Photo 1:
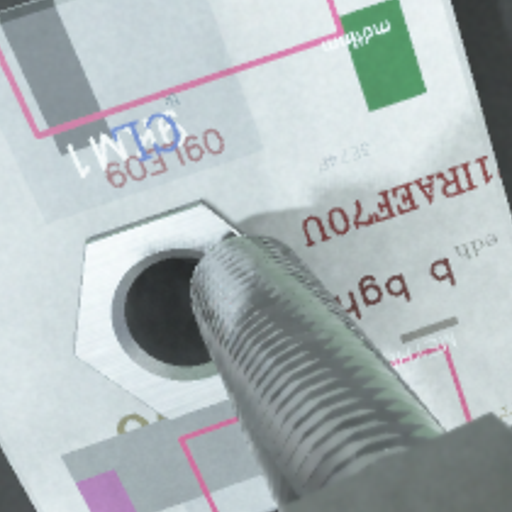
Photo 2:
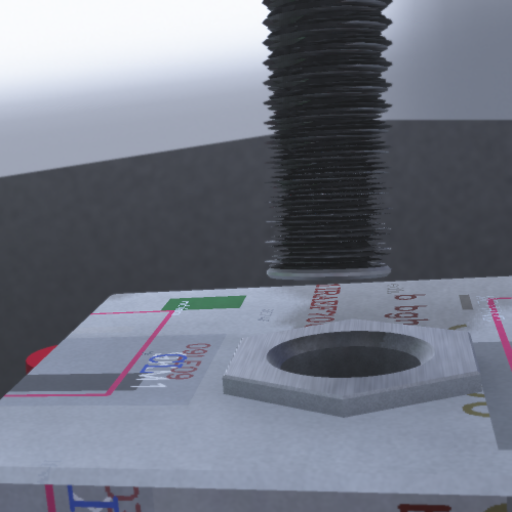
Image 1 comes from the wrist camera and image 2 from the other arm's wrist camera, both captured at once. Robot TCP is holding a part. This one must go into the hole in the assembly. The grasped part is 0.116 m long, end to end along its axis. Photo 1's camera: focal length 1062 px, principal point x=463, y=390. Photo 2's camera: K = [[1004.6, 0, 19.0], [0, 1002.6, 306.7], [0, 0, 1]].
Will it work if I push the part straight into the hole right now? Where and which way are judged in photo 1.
No. Tilt the part's rear end 9° left and 2° farther from the camera, pivoting on its tip. Move the part 10.4 mm left and 8.5 mm farther from the camera. Then slide it straight in.
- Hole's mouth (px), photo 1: x=184, y=316
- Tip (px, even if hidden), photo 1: x=249, y=290
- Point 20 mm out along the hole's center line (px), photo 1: x=177, y=358
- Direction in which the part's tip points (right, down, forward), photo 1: [-0.35, -0.36, 0.87]
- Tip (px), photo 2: x=327, y=276
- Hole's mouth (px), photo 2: x=348, y=352
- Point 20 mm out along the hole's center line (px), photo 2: x=341, y=222
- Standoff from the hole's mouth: 9.0 mm
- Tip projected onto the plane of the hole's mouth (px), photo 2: x=330, y=330
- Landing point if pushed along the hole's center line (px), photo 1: x=249, y=274
